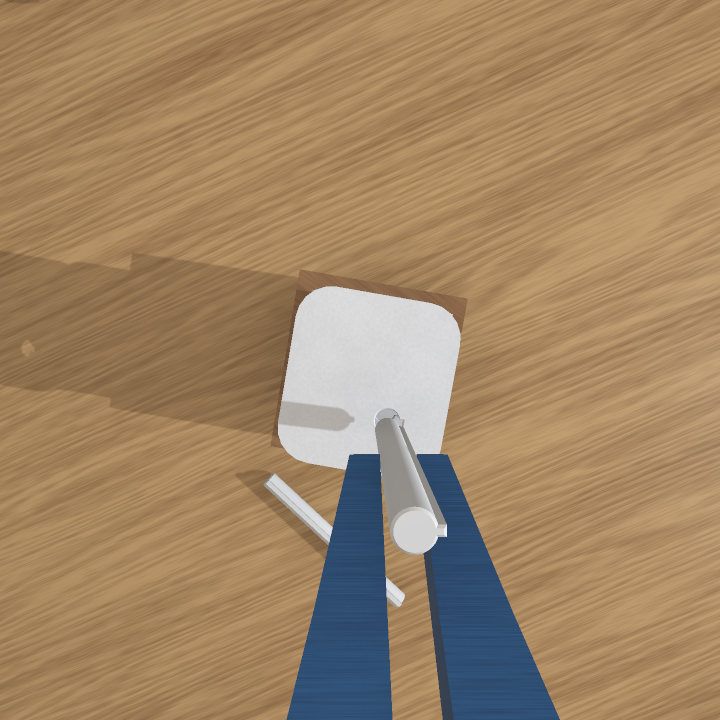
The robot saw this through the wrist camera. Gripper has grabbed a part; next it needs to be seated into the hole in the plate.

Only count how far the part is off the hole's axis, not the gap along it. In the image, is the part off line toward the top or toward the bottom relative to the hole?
Toward the bottom
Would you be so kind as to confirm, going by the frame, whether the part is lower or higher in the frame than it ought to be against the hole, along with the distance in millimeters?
Lower, 1 mm
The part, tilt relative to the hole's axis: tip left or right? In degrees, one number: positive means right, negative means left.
-1
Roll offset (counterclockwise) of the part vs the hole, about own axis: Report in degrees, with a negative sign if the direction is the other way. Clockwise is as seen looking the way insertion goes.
10
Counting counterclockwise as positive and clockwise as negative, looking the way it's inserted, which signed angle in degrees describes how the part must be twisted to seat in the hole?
-10°
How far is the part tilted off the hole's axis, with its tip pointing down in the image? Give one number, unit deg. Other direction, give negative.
0
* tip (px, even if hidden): [387, 429]
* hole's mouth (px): [387, 421]
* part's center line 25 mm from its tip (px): [392, 448]
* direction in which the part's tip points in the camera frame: [0.00, -0.06, 1.00]
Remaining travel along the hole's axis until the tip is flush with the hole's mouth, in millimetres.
Can't tell exactly from nearly end-on: about 4 to 22 mm. A side view would settle it.
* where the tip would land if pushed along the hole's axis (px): [386, 425]
